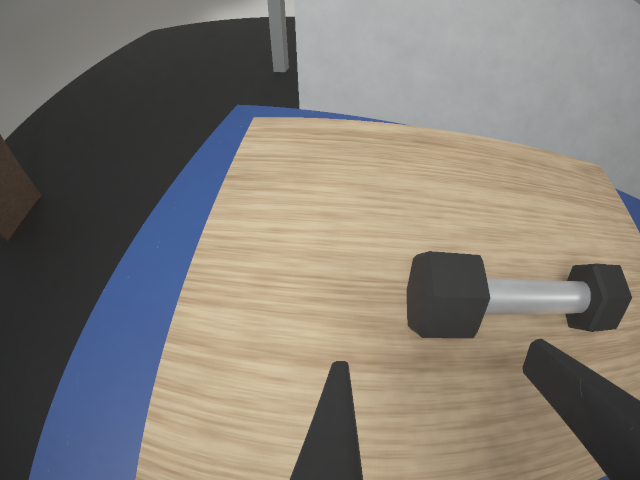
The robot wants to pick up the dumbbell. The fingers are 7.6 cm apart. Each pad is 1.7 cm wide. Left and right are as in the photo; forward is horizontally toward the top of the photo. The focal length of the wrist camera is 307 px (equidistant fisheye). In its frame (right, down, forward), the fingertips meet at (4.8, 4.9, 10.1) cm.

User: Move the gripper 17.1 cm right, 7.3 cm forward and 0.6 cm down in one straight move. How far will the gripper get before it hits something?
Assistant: All the way

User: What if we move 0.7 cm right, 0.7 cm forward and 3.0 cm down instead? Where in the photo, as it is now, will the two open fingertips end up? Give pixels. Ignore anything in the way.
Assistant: (356, 373) and (501, 357)

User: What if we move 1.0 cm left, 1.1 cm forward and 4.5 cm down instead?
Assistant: (321, 373) and (462, 363)

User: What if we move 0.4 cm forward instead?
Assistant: (347, 366) and (524, 346)

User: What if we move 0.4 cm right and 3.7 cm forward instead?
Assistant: (354, 287) and (512, 279)
